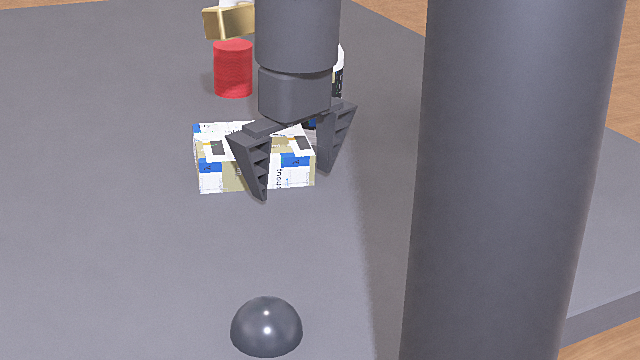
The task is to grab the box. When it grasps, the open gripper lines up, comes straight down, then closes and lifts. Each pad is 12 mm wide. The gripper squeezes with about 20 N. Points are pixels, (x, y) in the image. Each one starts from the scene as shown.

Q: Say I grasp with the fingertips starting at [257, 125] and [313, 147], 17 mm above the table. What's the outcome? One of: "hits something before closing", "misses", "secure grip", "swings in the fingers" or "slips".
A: slips

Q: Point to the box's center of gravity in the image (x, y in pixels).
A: [251, 153]

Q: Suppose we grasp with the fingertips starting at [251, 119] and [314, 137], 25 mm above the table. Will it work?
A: No.
